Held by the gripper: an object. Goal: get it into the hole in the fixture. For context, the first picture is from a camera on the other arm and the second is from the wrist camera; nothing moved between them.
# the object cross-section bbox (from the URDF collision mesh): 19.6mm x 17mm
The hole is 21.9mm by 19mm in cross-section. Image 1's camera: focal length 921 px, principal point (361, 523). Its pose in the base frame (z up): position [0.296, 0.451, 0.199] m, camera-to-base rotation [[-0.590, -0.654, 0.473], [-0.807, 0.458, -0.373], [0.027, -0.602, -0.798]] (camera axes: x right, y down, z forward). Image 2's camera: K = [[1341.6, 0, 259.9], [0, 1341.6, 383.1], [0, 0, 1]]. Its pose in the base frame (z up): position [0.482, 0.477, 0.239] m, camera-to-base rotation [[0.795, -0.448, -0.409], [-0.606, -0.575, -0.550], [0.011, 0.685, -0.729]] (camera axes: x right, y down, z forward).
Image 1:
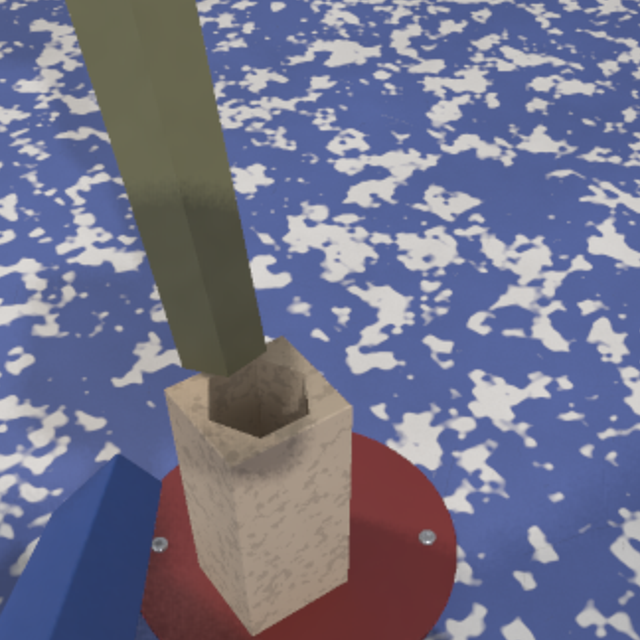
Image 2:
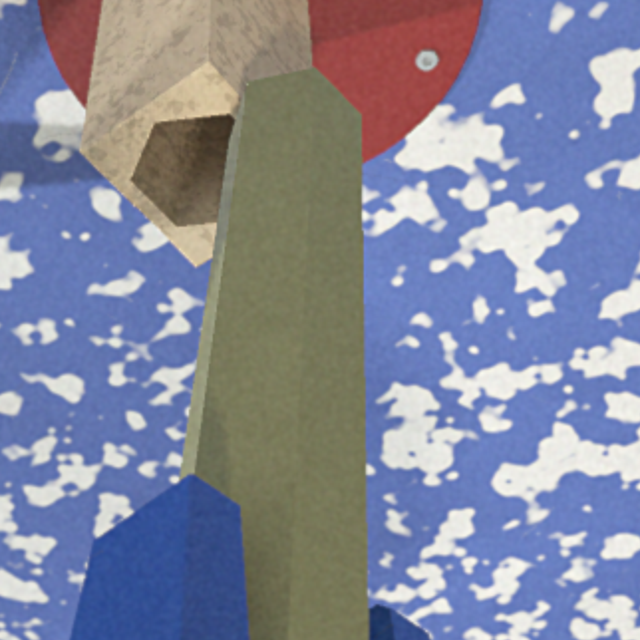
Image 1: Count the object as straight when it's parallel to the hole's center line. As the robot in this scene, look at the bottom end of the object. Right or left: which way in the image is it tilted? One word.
right

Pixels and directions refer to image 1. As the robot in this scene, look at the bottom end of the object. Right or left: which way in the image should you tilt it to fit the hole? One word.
left

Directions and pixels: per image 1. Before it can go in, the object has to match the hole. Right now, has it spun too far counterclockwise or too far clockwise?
counterclockwise

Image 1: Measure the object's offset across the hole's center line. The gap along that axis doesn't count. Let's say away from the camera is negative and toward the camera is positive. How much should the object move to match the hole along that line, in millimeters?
+15 mm

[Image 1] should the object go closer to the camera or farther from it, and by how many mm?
closer to the camera, 15 mm

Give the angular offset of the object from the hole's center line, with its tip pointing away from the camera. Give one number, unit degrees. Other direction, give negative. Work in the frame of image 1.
3
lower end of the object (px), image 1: (221, 342)
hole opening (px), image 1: (257, 396)
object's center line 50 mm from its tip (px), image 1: (161, 112)
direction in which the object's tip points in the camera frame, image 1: [0.06, 0.55, 0.83]
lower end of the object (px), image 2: (294, 127)
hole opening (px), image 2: (202, 172)
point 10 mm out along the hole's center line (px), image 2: (200, 211)
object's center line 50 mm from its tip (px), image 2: (280, 331)
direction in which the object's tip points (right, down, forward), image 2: [0.05, -0.62, 0.78]
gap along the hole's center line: 1 mm
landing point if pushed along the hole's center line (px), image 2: (294, 123)
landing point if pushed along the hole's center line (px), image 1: (222, 346)
